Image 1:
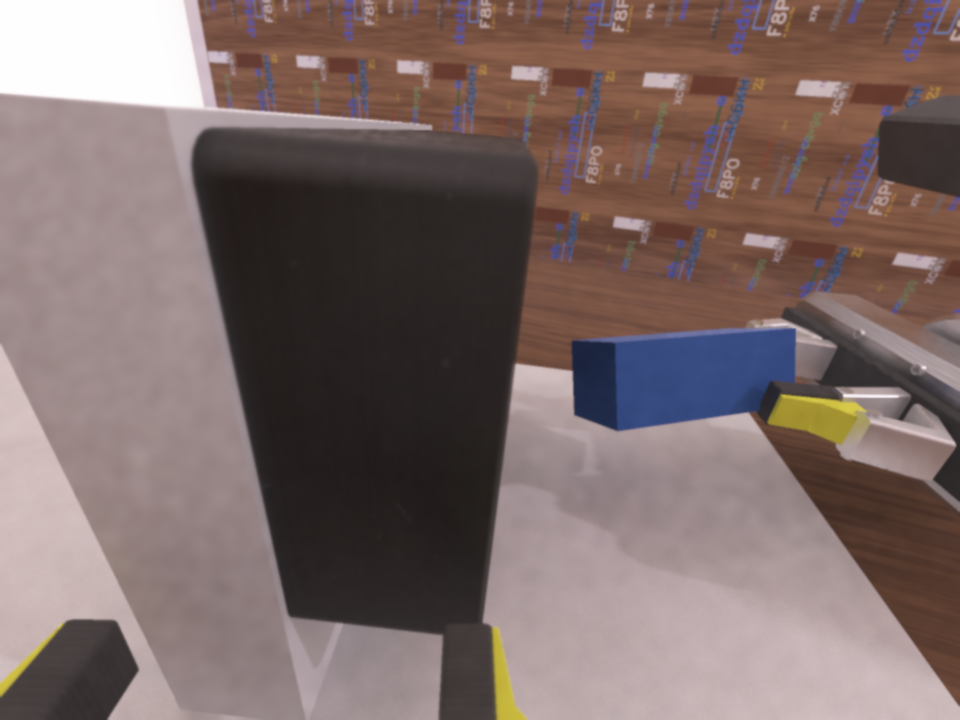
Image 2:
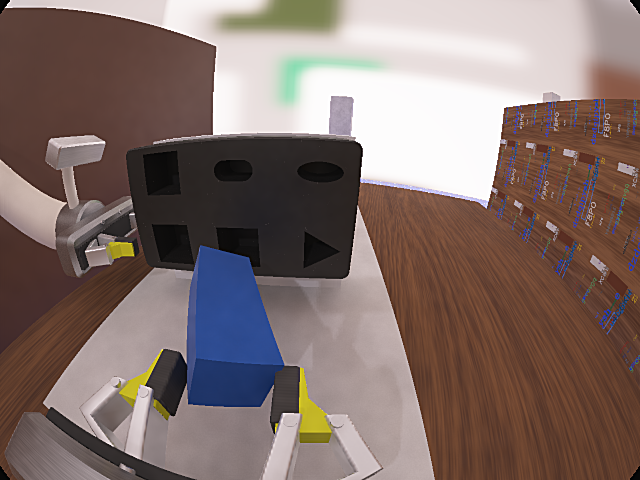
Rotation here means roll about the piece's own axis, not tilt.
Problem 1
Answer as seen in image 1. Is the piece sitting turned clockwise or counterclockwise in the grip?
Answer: counterclockwise
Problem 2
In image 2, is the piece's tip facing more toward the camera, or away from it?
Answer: away
